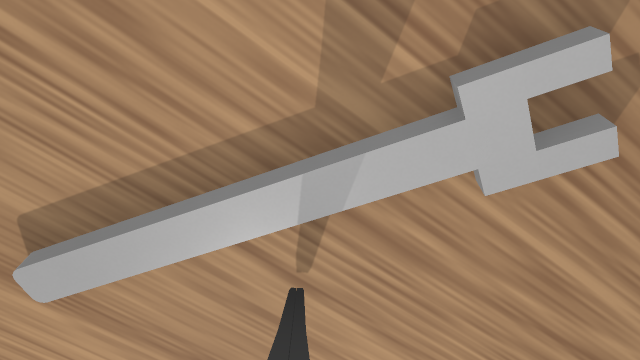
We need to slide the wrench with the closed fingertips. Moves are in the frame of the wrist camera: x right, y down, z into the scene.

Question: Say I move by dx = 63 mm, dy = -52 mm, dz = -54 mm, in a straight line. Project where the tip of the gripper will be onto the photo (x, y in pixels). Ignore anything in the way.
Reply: (633, 77)

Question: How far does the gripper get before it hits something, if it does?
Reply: All the way
